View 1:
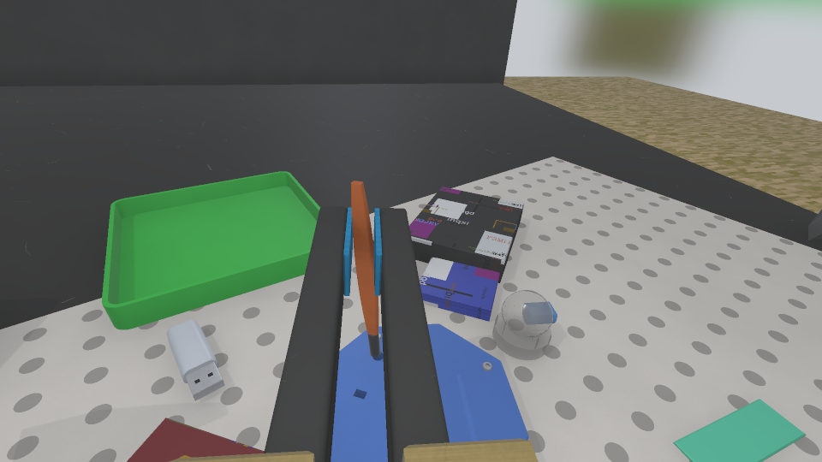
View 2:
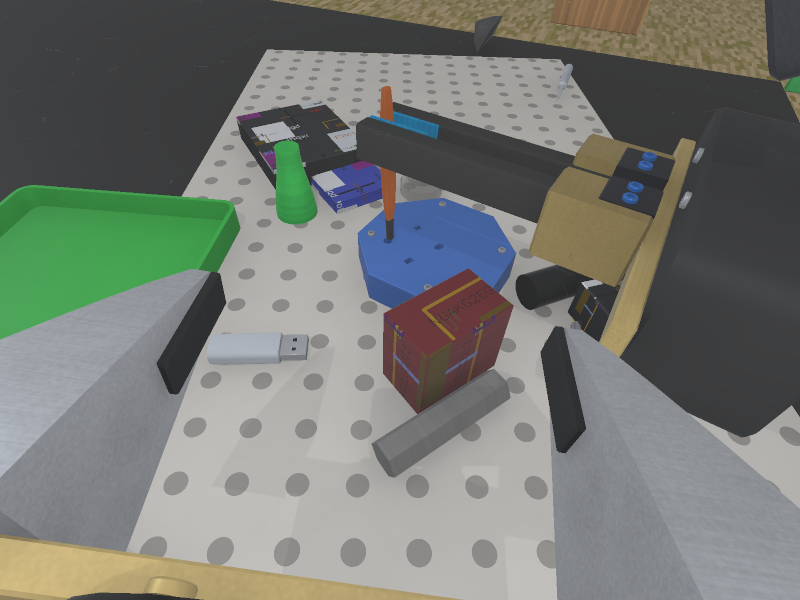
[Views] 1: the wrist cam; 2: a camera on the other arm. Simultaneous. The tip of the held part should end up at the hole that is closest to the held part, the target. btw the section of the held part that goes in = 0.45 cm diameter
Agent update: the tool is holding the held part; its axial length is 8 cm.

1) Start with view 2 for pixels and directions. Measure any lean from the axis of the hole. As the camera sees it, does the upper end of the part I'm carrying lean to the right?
No
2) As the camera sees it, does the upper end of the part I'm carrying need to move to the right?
Yes
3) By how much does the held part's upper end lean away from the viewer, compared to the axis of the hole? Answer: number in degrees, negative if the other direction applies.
-3
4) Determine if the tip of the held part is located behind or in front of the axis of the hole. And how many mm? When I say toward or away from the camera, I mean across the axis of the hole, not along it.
In front, 2.2 mm
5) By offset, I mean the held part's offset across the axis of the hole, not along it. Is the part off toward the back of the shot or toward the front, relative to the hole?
Toward the front
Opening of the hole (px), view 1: (378, 356)
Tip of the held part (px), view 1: (375, 354)
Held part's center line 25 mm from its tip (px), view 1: (370, 311)
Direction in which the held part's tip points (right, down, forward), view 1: [0.02, 0.85, 0.53]
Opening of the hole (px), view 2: (387, 240)
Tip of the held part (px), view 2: (390, 237)
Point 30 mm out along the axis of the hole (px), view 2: (388, 193)
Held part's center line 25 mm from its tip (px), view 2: (389, 199)
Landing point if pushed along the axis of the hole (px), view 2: (390, 243)
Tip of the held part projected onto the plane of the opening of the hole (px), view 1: (375, 360)
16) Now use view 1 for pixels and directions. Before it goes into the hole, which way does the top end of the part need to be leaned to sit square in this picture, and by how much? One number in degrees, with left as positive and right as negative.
-4°
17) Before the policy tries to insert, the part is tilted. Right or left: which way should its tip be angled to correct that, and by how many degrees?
Left, 4 degrees
